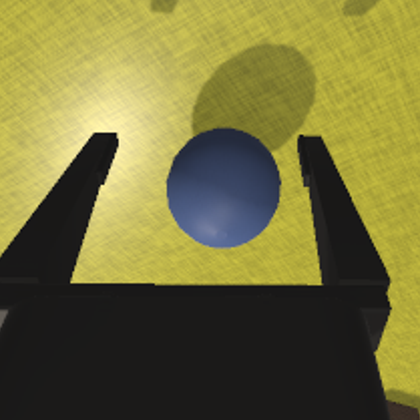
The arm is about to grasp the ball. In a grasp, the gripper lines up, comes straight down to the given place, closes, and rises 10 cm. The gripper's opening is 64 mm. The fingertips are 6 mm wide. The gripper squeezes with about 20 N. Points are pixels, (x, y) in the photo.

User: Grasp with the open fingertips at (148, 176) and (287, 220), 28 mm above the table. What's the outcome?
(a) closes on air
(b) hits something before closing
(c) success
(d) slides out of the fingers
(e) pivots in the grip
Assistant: c
